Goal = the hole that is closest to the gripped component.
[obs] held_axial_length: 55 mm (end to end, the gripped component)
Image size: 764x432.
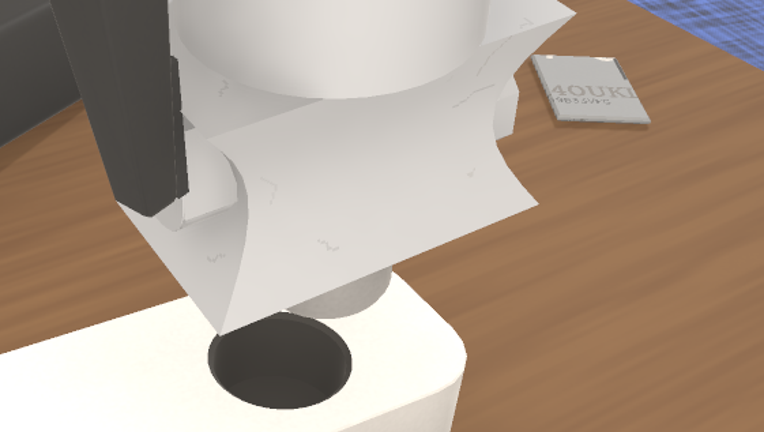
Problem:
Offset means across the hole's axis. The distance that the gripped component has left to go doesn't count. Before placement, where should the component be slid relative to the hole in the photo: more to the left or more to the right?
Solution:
It should be slid more to the left.
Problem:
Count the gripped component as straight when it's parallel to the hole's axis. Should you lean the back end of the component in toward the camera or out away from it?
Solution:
away
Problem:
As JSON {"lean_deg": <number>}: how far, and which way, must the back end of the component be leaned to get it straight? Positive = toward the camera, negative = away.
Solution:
{"lean_deg": -5}
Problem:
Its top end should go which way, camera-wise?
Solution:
Away from the camera.
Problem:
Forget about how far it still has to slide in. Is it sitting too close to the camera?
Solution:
No
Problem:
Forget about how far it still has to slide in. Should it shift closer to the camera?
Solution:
Yes
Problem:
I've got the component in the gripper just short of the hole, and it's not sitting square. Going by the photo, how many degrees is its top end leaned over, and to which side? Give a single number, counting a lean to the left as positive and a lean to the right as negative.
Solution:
4°
